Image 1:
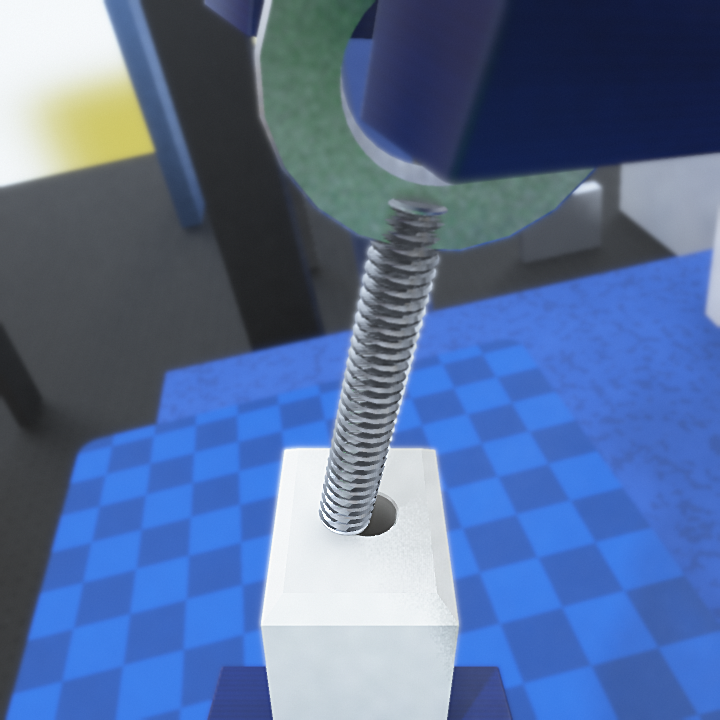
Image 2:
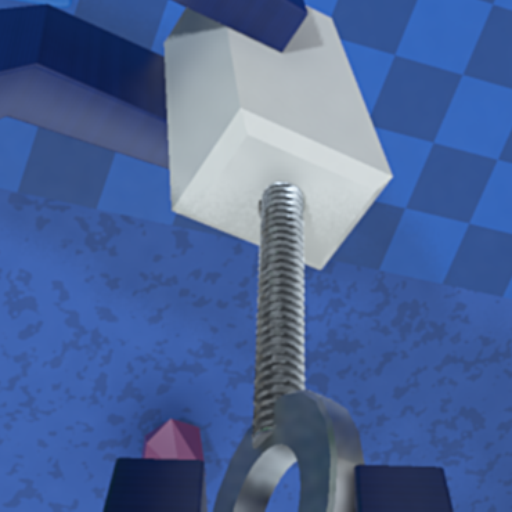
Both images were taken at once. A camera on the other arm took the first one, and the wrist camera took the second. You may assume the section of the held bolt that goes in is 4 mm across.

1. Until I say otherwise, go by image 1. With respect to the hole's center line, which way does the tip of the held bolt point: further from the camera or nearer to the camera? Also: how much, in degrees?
4° further
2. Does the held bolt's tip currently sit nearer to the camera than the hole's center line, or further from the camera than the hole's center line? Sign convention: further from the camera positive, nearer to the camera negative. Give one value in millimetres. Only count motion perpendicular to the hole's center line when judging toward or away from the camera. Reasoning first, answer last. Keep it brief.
Image 1: tip at [344, 515], hole at [367, 512]
Image 2: tip at [282, 195], hole at [281, 207]
Let g be the gap along the axis, d the offset away from image 1's camera, and s the offset to the right in image 1
s ≈ -1.7 mm
In image 1 it looks -0.2 mm out along the axis: 0.69 g + 0.73 d + 0.02 s = -0.2
In image 2 it looks 0.3 mm across the axis (right is positive): 0.76 d - 0.65 s = 0.3
Solving: g = 0.9 mm, d = -1.1 mm
Final answer: -1.1
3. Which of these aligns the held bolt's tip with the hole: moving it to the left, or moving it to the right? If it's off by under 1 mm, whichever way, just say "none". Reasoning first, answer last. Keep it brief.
Tip at [344, 515], hole at [367, 512]
Gap along the axis ≈ 0.8 mm
Pushed straight in, it lands at [344, 523]
Its miss has a component of 23.4 px to the left
Scale that way ≈ 13.37 px/mm
Offset = 23.4 / 13.37 = 1.8 mm
Final answer: Right
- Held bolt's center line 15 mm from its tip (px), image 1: [380, 356]
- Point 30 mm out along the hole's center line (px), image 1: [371, 99]
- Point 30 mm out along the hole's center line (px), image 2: [338, 483]
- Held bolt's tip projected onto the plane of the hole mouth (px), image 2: [281, 189]
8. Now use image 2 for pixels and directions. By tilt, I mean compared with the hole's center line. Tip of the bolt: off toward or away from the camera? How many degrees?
Toward, 4°
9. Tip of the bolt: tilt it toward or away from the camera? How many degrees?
Away, 4°
